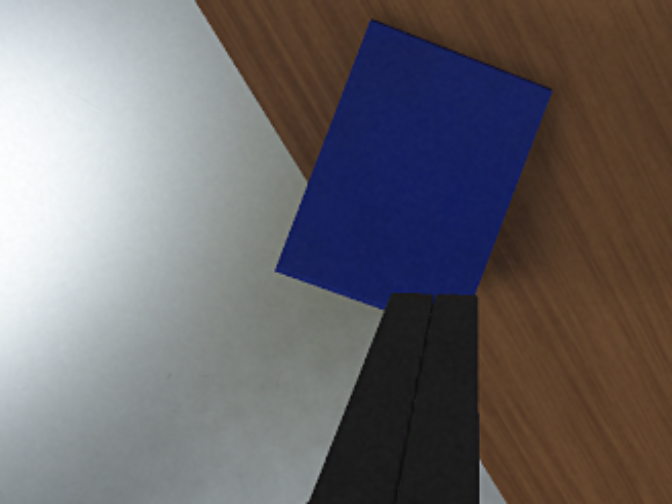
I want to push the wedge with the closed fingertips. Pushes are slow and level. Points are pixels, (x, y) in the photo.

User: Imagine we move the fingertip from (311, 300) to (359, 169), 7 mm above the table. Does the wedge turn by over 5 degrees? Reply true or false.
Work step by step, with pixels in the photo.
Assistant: In the photo, it goes mostly up.
The center of mass is at (405, 202).
The push's line passes left of the center of mass.
Pushing up, left of the center of mass, turns it clockwise.
Answer: true
